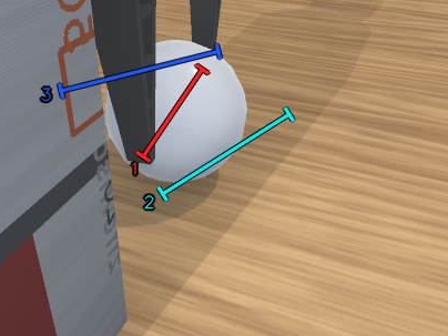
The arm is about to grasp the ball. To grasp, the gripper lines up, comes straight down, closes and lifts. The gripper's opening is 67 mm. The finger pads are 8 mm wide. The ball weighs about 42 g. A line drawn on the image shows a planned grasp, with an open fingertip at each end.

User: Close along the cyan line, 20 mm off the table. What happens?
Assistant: A finger catches its edge, and pushes it aside.
